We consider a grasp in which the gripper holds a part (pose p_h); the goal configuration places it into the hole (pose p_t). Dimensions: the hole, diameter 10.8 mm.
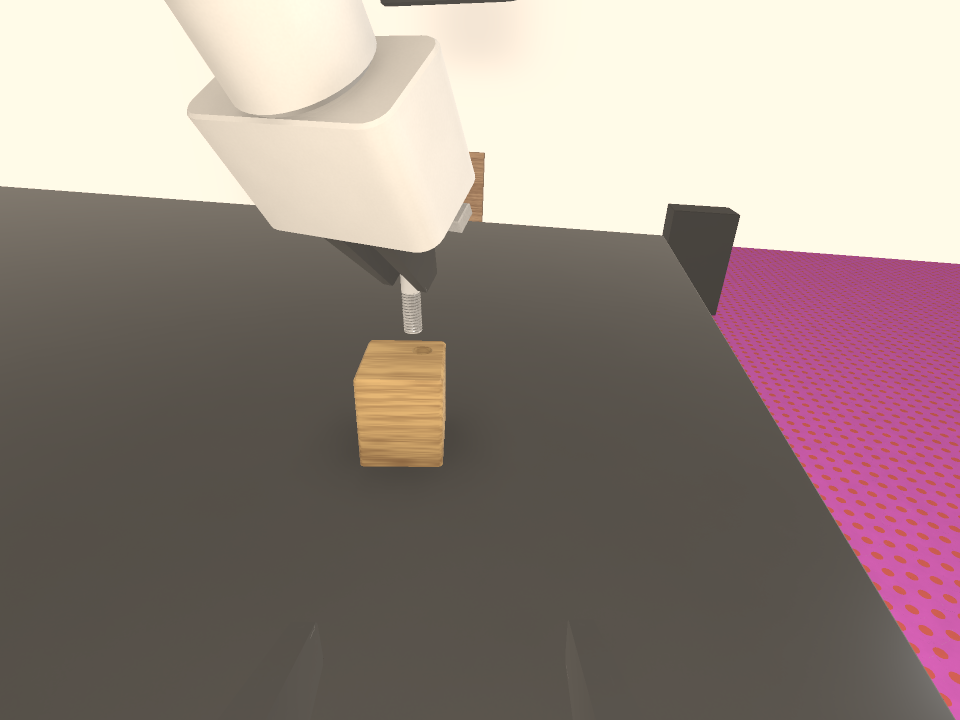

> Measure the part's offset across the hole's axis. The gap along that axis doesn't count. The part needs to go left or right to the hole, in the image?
Right

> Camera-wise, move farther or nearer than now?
Nearer

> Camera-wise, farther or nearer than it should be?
Farther

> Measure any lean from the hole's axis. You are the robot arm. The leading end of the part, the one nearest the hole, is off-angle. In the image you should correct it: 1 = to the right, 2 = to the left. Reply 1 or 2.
2

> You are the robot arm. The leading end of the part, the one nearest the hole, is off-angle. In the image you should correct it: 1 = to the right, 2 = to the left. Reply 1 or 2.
2

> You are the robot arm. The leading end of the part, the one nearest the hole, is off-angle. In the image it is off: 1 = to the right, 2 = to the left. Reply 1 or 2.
1
